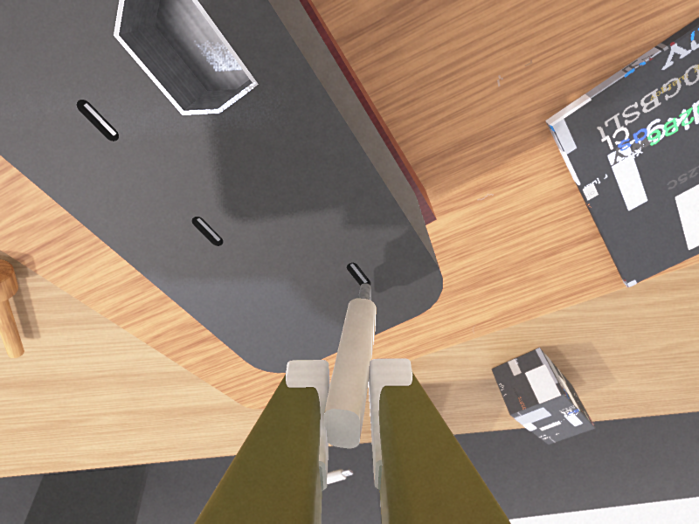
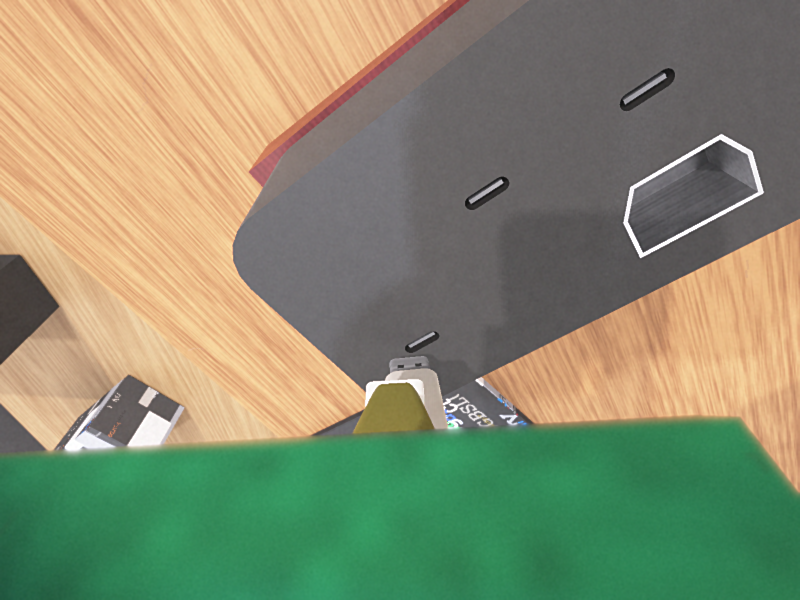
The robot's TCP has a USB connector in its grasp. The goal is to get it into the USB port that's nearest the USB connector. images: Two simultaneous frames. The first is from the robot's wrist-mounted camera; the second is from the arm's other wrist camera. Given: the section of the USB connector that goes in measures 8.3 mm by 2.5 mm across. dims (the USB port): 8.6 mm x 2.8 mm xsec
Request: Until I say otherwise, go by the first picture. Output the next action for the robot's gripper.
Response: Tilt the USB connector's back end 9 deg to the right and 3 deg away from the viewer, pivoting on its tip. Twist it 32 deg anticlockwise, as seen from its back end. Shift the USB connector 1.3 mm to the left and 3.2 mm toward the viewer. Then slide it straight in.
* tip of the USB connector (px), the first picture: [365, 296]
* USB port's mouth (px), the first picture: [358, 275]
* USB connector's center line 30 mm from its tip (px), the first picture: [347, 400]
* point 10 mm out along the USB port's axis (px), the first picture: [360, 303]
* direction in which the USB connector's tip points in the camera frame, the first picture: [0.14, -0.53, 0.83]
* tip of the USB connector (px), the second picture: [408, 361]
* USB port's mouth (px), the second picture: [421, 342]
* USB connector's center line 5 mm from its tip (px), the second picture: [410, 375]
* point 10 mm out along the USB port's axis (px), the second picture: [424, 374]
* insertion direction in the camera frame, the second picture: [-0.02, -0.58, 0.81]
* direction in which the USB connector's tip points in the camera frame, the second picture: [-0.06, -0.45, 0.89]
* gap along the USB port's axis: 4.3 mm
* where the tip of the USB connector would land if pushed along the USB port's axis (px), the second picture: [408, 348]
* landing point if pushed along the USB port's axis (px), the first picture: [364, 285]

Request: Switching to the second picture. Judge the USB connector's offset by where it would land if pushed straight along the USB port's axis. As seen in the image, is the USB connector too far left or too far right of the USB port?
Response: Too far left

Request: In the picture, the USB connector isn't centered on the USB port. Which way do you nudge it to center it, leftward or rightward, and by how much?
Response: Rightward, 3.1 mm
